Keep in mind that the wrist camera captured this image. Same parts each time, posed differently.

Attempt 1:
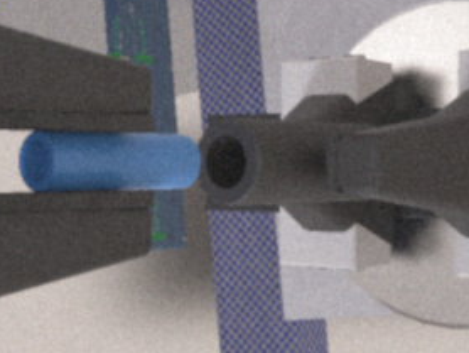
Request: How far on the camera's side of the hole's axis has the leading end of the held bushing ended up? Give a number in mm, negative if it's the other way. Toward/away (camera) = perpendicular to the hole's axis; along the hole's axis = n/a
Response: 0.0

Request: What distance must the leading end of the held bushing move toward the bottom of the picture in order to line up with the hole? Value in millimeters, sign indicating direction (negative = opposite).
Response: +0.1

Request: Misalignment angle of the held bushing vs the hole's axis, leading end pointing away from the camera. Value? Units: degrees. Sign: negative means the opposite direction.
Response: 0
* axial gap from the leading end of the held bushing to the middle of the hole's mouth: 9.5 mm

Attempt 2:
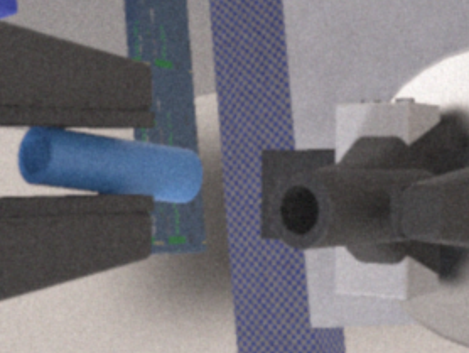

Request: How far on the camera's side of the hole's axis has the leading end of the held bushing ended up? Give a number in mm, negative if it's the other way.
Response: +3.2

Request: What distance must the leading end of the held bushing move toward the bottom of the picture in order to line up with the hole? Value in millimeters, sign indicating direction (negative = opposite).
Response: +5.7

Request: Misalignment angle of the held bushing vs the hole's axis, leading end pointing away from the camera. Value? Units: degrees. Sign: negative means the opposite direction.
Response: -1
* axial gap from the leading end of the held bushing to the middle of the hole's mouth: 29.5 mm
